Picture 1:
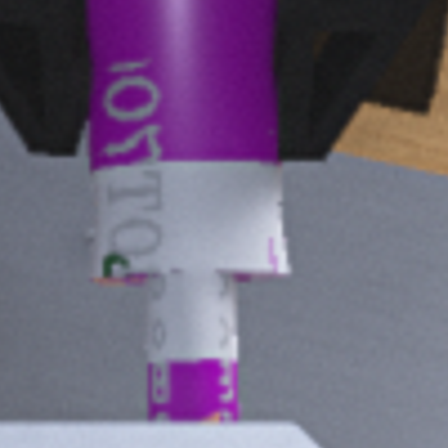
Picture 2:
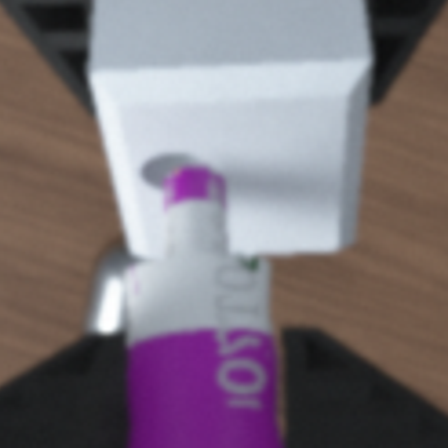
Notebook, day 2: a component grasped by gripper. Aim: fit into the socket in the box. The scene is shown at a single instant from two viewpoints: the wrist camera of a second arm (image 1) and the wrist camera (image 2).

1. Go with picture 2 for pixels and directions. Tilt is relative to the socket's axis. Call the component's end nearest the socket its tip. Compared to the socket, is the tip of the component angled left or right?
Left.
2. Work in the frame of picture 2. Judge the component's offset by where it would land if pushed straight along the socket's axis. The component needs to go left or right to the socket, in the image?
Left
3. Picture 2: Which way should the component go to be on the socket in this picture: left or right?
left
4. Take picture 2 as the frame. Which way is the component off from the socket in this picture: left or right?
right
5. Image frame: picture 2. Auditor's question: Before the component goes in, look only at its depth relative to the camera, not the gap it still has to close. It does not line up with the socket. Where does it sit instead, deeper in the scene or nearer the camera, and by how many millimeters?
Deeper in the scene, 1.4 mm
